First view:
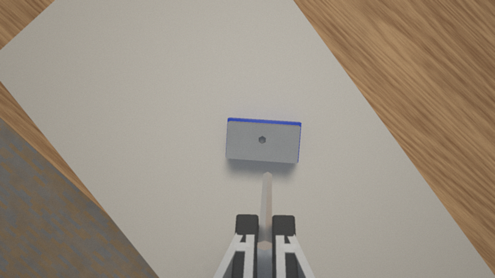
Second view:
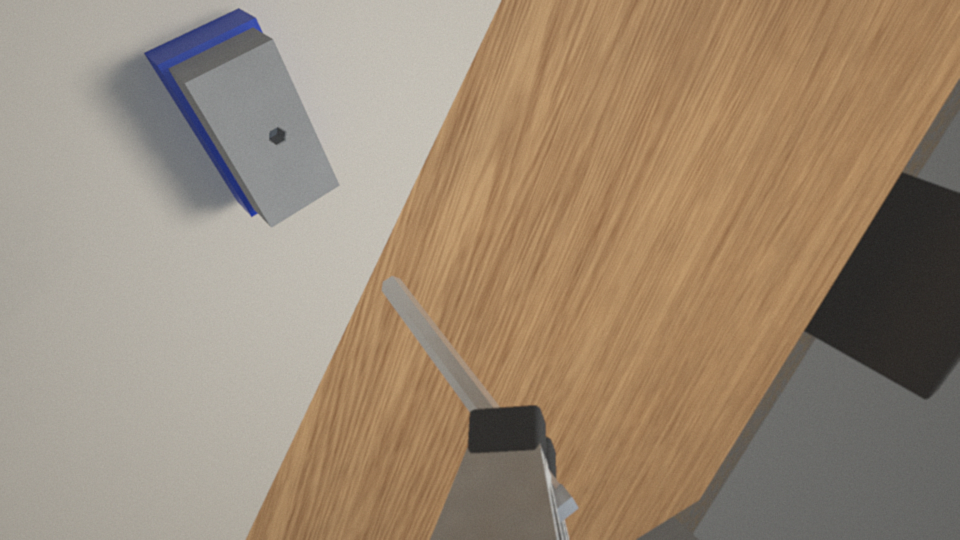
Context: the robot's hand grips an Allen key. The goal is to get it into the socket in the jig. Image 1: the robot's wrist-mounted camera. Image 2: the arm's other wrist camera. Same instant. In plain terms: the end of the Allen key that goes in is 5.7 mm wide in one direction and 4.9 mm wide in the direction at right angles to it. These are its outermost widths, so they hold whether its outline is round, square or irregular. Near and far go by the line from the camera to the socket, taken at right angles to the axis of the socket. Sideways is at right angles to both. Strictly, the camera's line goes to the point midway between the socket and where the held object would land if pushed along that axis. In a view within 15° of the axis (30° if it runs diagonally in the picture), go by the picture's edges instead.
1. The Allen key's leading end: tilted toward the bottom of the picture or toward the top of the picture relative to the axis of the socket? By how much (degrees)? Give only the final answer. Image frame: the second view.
7.2° up

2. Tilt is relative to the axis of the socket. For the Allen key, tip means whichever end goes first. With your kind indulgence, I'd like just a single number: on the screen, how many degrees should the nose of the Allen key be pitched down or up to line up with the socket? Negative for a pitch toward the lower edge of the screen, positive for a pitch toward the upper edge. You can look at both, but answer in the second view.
-7.2°

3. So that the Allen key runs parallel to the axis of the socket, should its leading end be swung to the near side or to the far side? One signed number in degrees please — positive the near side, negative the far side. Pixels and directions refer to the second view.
2.6

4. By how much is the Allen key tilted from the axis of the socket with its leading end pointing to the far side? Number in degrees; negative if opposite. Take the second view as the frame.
2.6

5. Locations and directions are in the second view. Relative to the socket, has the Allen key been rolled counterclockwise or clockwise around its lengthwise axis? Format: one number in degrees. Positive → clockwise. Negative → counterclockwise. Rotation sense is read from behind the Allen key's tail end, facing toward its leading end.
-3.7
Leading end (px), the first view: (267, 176)
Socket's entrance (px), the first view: (262, 140)
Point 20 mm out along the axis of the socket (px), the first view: (261, 143)
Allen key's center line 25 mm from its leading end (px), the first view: (266, 195)
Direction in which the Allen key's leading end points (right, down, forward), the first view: [0.08, -0.25, 0.97]
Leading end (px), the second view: (390, 283)
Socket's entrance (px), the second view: (277, 136)
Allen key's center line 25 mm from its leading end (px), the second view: (435, 344)
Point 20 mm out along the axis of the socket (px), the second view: (303, 157)
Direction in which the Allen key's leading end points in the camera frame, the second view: [-0.52, -0.55, 0.65]
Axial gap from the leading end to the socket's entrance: 84 mm
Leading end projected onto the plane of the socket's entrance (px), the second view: (259, 163)
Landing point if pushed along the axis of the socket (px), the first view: (267, 152)

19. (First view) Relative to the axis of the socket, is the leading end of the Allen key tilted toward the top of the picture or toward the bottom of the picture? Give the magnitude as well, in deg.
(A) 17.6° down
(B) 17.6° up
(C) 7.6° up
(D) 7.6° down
C

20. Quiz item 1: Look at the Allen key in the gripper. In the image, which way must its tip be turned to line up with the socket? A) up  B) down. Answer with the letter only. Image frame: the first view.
B
